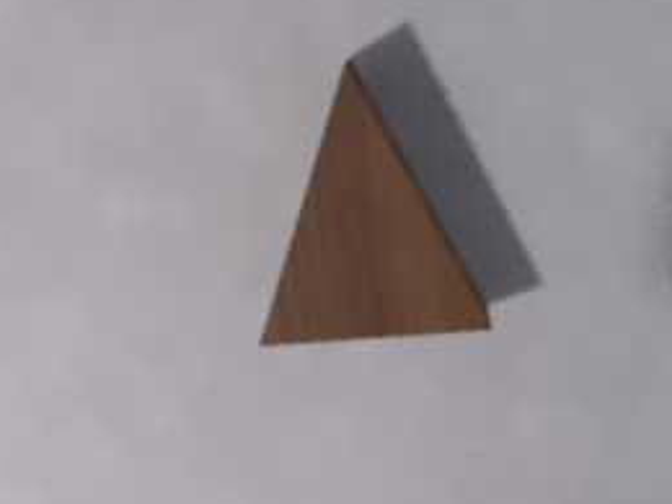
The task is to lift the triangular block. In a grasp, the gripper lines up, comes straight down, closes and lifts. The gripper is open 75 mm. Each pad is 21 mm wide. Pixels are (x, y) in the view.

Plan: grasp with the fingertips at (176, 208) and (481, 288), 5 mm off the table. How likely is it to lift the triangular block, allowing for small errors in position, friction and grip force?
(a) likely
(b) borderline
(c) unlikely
c
